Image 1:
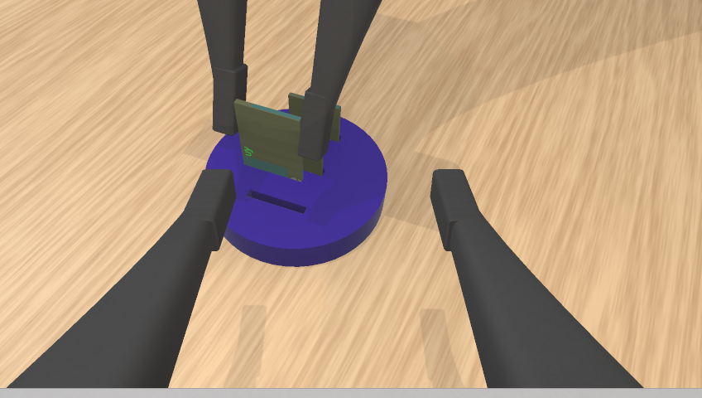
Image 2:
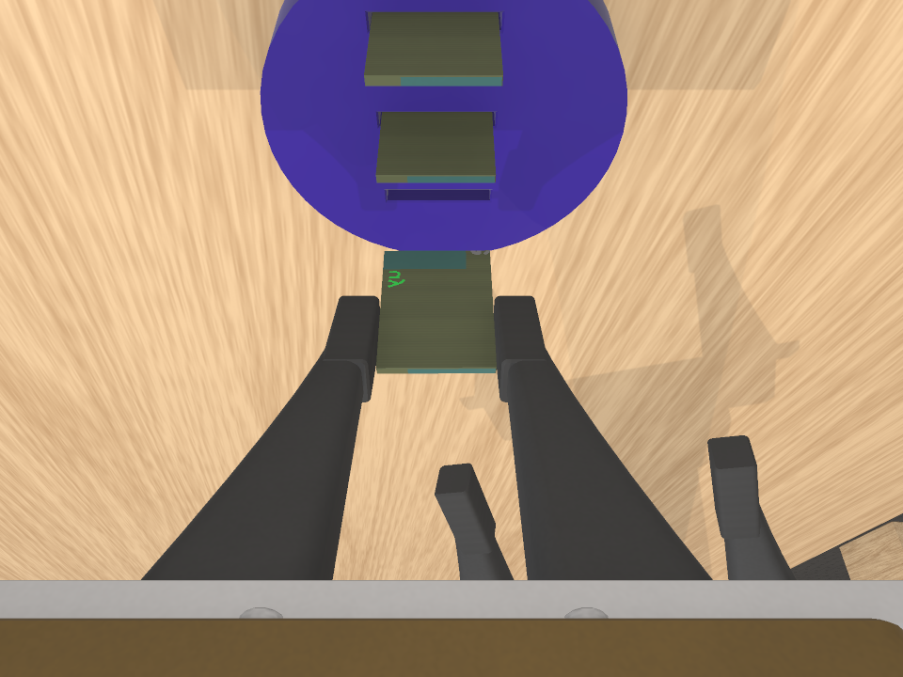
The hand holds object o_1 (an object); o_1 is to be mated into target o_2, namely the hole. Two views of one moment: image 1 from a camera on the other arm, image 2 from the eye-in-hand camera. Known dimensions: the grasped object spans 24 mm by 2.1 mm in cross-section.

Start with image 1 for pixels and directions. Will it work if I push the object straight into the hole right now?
Yes. It's lined up and straight, so guide it straight in.
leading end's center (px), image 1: (273,171)
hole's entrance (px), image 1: (276,201)
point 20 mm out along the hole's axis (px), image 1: (273,169)
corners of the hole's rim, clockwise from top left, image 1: (250,189), (306,206), (303,213), (247,195)
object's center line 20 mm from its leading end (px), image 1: (270,134)
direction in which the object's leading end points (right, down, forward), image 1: [-0.05, 0.59, 0.80]
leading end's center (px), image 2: (437,253)
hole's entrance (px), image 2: (438,196)
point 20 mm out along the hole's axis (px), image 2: (437,256)
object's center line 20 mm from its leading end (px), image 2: (436,323)
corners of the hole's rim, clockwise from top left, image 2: (386,190), (490,190), (489,201), (387,201)
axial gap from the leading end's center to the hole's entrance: 19.0 mm
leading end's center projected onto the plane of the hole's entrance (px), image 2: (438,196)
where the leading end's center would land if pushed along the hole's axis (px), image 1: (276,201)
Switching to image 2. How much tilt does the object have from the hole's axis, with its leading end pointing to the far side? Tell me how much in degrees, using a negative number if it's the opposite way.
0
